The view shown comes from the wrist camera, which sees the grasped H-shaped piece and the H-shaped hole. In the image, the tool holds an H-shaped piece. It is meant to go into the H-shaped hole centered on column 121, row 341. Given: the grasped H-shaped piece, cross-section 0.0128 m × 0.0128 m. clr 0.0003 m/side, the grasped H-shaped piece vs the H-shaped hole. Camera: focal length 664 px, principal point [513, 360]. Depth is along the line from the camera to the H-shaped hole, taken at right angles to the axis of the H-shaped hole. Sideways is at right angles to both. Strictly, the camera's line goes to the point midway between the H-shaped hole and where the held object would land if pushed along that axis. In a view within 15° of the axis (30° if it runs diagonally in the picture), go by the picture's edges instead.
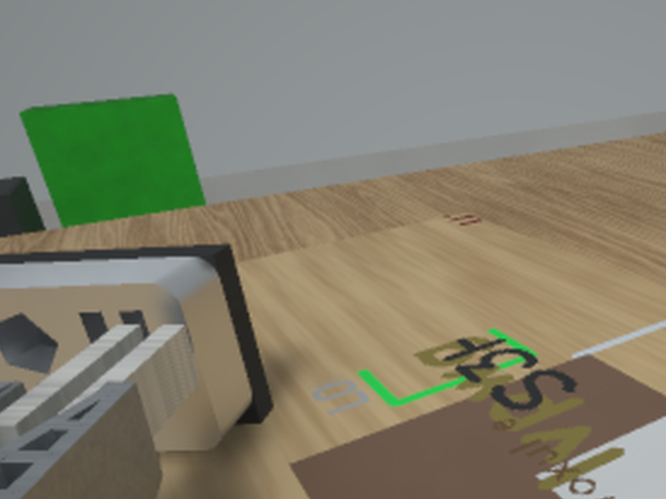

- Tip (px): [159, 355]
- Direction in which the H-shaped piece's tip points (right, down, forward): [0.00, -0.45, 0.89]
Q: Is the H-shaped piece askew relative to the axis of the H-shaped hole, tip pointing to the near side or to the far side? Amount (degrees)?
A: 4° to the far side
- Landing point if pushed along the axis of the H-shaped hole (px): [178, 339]
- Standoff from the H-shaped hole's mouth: 0.0070 m
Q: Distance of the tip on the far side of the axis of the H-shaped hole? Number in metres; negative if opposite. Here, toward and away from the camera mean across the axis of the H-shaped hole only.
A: -0.0106
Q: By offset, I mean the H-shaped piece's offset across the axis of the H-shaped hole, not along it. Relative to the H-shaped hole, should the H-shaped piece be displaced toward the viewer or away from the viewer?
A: Away from the viewer
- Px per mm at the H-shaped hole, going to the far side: 3.9
